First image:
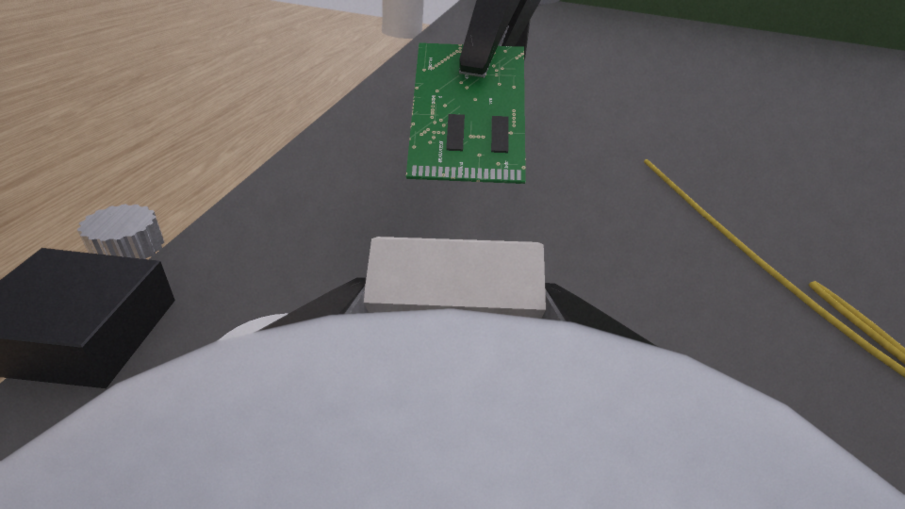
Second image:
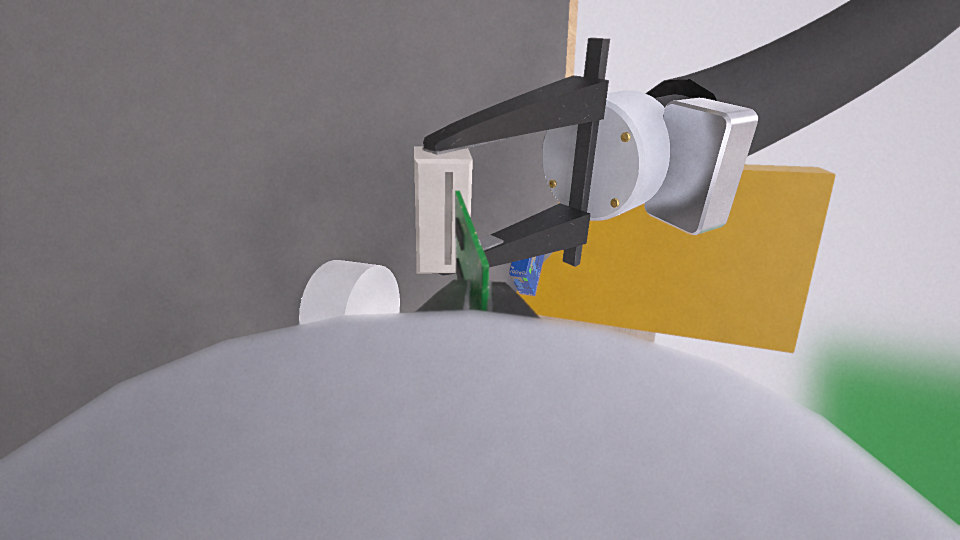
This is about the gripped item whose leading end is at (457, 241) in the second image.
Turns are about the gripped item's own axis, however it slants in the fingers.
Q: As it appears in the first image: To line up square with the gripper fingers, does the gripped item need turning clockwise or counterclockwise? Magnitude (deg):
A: 1° counterclockwise
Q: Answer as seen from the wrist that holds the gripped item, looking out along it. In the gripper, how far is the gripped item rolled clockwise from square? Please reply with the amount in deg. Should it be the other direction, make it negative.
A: -1
